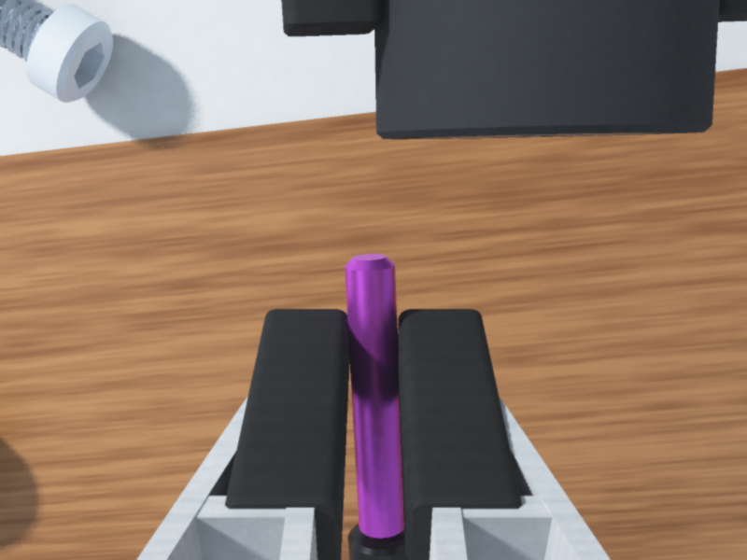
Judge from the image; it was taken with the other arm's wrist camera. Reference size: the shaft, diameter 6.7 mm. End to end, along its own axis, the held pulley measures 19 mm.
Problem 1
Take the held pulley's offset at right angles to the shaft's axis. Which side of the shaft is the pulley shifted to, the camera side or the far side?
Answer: The far side, 4.6 mm.
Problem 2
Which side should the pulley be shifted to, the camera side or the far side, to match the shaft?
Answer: The camera side, 4.6 mm.
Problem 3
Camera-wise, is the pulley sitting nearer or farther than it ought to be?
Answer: farther
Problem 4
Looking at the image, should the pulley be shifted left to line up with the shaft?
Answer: Yes
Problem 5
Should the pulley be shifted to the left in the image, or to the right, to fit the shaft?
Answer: It should be shifted to the left.
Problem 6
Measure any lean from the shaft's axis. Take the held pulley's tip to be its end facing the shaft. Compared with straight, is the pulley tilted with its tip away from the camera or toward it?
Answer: It's tilted with its tip toward the camera.
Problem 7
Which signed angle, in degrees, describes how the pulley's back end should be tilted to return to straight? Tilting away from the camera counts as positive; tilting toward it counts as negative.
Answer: -3°
